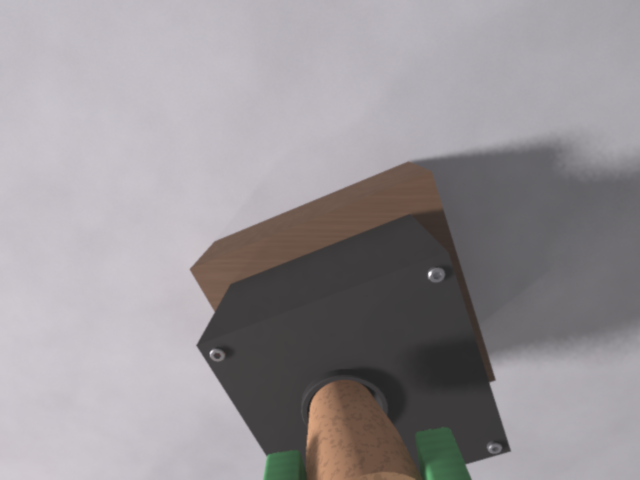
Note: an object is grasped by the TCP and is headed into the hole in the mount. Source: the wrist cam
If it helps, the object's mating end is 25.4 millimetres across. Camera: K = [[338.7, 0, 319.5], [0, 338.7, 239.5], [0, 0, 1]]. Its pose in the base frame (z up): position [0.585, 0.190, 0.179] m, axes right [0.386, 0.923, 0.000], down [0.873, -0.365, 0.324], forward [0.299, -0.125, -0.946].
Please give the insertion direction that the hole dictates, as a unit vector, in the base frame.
[0.00, 0.00, -1.00]
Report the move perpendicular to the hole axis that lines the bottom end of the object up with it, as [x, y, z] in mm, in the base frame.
[11.5, -2.7, 0.0]
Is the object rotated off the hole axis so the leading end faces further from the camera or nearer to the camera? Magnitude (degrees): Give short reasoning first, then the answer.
Leading end at [341, 408]
20 mm back along its center line: [357, 464]
If it were straight, that would be at [346, 471]
The difference has a component of 5.1 px nearer to the camera
At about 2.9 px/mm, that's 5.1 / 2.9 = 1.8 mm
Its rear end leans asin(1.8 / 20) = 5° that way, so its leading end points further from the camera
Answer: 5° further
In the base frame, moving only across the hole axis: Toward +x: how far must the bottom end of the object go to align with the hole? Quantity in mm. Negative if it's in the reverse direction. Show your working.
Move to the right ≈ 0.9 mm, along [0.30, 0.95, 0.00]
Move further from the camera ≈ 11.8 mm, along [0.95, -0.30, 0.00]
x: 0.9 × 0.3 + 11.8 × 0.95 = 11.5 mm
Answer: 11.5
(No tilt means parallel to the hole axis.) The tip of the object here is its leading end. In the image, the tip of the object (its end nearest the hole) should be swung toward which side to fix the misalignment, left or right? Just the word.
right
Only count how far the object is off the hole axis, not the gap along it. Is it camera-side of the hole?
Yes.
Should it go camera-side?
No.
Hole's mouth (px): [344, 411]
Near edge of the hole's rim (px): [342, 381]
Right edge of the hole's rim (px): [382, 409]
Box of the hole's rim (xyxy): [307, 380, 382, 440]
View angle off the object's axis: 41°
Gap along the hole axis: 10.0 mm
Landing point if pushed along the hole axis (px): [339, 384]
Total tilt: 9°
